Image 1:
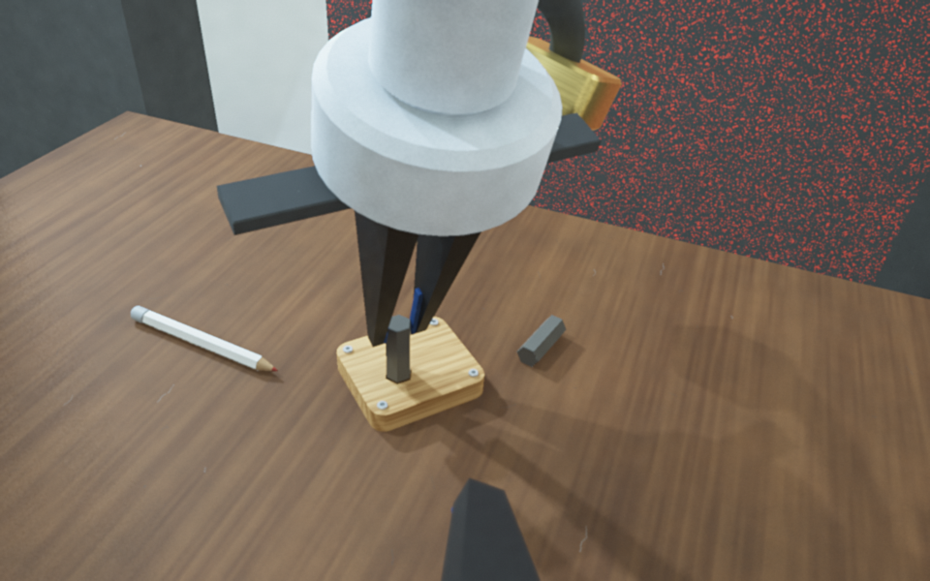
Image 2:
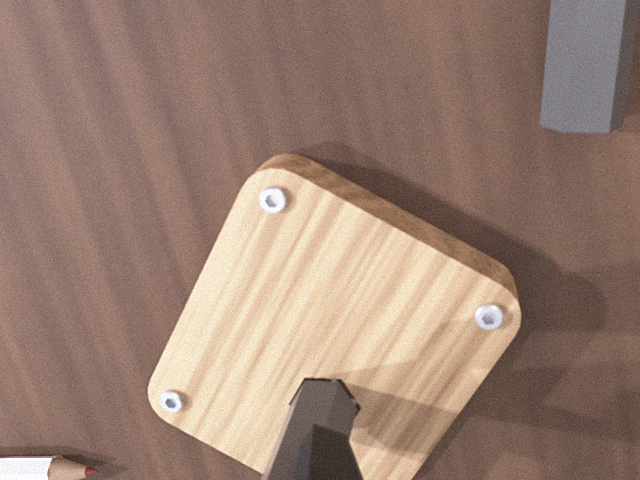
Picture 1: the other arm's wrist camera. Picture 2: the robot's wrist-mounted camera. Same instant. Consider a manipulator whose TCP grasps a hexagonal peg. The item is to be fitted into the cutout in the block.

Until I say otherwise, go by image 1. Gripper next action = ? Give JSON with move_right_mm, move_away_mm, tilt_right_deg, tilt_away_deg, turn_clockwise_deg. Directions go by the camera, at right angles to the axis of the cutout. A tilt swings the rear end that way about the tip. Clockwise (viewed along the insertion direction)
{"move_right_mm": 0.0, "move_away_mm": -0.2, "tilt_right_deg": 0, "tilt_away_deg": 0, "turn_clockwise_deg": 0}
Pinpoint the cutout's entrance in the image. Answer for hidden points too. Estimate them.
(398,374)
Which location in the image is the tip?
(398,373)
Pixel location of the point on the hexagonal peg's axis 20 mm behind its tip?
(398,340)
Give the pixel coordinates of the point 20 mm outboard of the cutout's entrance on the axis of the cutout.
(398,341)
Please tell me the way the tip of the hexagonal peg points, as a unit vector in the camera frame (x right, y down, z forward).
[-0.05, 0.79, 0.61]
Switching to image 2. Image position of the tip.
(323,405)
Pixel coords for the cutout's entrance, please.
(324,406)
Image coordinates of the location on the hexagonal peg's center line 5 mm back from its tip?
(318,422)
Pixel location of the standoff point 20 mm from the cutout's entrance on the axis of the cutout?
(302,479)
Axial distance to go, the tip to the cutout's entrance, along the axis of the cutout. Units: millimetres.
0 mm
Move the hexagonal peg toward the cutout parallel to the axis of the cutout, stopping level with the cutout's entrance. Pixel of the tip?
(323,405)
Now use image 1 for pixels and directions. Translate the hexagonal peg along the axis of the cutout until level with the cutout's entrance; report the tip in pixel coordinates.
(398,373)
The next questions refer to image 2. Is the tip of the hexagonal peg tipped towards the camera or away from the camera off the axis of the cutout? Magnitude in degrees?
0 deg
